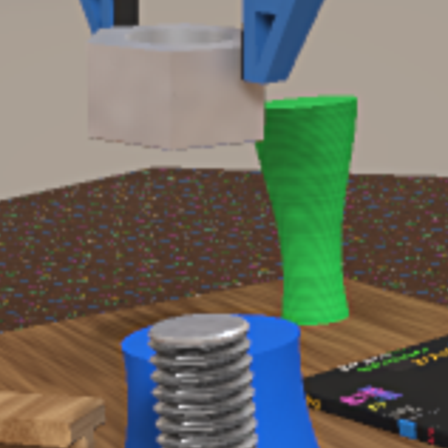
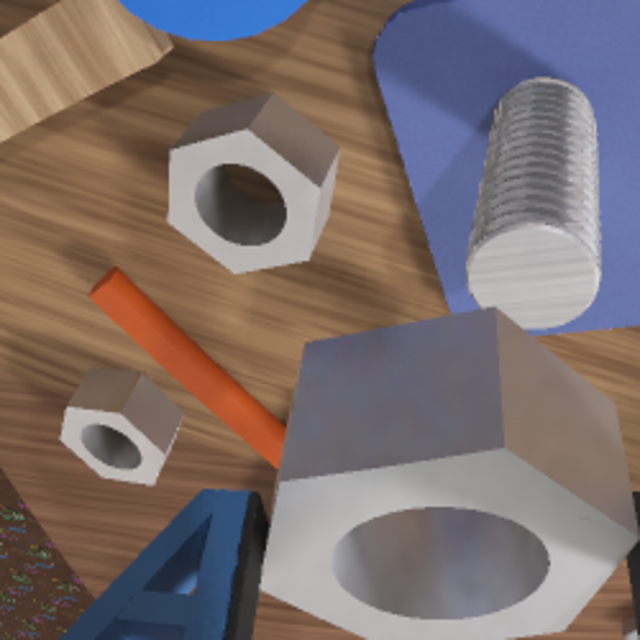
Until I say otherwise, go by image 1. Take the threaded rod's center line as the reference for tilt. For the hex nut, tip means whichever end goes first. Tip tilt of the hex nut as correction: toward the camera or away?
As correction, the tip should be tilted 6° toward the camera.

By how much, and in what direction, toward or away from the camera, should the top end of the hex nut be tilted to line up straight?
6° away from the camera

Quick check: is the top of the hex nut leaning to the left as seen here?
No.

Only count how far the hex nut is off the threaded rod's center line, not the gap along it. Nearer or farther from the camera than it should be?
farther

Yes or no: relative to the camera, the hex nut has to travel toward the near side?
Yes
